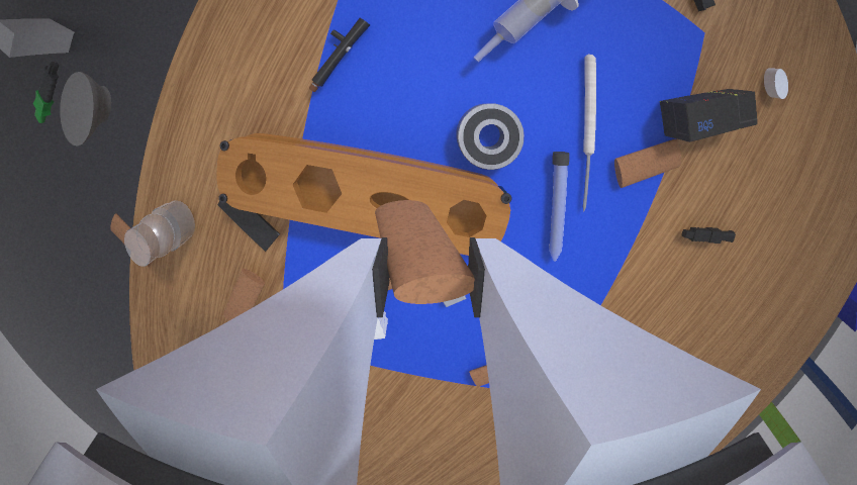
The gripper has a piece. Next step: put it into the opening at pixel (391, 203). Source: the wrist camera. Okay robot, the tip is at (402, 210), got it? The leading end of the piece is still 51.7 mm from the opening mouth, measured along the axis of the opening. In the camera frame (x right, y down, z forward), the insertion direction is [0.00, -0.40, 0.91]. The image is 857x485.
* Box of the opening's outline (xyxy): [369, 192, 412, 213]
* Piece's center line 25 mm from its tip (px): (414, 238)
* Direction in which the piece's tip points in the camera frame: [-0.22, -0.43, 0.87]
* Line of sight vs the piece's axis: 22°
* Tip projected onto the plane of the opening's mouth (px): (409, 179)
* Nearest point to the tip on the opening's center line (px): (377, 242)
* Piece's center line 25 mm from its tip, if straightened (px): (396, 235)
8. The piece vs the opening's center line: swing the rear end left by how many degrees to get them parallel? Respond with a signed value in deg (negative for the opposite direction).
13
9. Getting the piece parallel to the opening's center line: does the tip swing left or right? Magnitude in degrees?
13° right
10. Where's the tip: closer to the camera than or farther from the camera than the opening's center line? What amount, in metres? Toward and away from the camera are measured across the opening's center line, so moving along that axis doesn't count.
0.016 m closer
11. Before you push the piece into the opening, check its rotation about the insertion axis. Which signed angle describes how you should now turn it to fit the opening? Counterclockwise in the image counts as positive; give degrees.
-12°
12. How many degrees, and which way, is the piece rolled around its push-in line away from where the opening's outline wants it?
12° counterclockwise.
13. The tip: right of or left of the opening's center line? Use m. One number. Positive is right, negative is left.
0.006
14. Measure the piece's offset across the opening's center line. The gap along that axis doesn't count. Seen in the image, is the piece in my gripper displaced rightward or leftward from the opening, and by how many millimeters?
Rightward, 6 mm
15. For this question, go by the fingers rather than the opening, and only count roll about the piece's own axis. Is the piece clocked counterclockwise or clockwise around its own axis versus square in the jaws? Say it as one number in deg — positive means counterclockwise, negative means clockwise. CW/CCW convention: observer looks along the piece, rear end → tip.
0
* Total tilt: 13°
